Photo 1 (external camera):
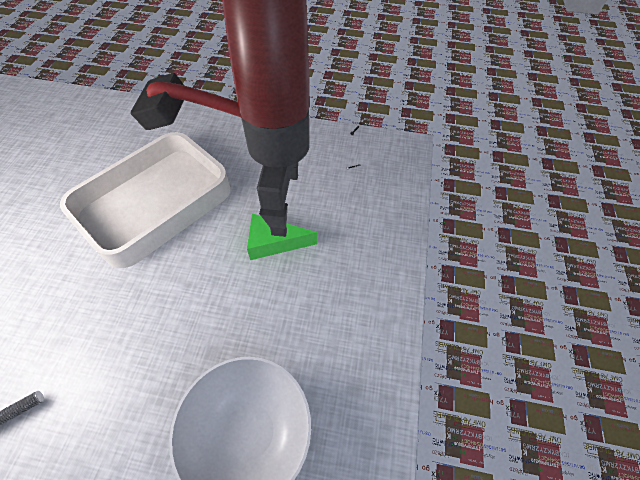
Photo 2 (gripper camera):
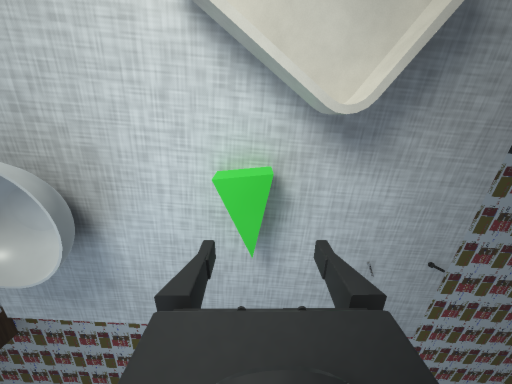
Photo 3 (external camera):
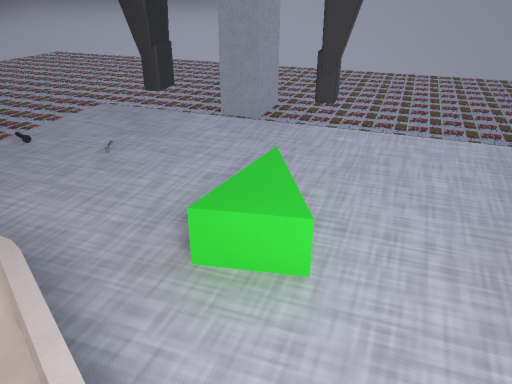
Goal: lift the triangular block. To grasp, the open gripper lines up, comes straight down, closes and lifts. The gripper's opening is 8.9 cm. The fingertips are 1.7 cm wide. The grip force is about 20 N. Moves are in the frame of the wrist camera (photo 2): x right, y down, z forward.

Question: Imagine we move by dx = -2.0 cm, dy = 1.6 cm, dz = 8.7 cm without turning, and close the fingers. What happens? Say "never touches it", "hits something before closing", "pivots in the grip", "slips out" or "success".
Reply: success

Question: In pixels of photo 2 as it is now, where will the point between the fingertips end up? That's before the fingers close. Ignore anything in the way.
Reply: (247, 243)

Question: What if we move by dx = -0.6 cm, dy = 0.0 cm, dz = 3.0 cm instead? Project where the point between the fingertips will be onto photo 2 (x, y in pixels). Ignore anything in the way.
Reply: (257, 241)

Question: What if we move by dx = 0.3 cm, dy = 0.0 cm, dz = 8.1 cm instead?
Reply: (264, 231)

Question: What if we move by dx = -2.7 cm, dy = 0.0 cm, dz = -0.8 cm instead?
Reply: (234, 252)

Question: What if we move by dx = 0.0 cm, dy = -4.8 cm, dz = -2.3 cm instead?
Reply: (266, 196)

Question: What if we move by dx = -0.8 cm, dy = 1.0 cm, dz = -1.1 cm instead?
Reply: (256, 265)

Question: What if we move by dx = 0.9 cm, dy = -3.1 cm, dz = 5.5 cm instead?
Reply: (270, 209)

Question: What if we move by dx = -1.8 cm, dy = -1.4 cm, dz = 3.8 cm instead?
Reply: (246, 226)

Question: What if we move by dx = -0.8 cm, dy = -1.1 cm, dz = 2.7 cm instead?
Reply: (255, 231)
